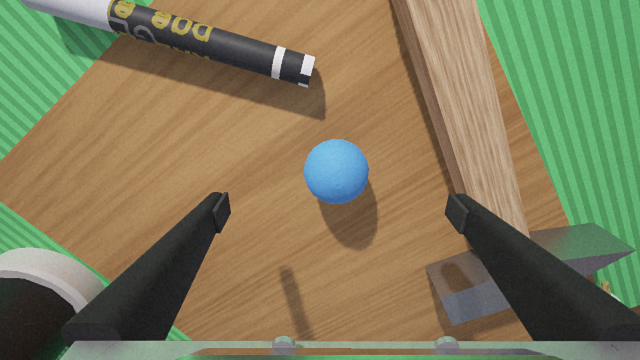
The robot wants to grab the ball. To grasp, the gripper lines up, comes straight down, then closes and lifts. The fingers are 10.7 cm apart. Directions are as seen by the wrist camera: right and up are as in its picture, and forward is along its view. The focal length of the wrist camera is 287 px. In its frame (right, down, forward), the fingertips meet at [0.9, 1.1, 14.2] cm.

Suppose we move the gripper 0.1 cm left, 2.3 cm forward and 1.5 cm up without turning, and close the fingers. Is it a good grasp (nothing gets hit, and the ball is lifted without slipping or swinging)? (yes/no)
yes
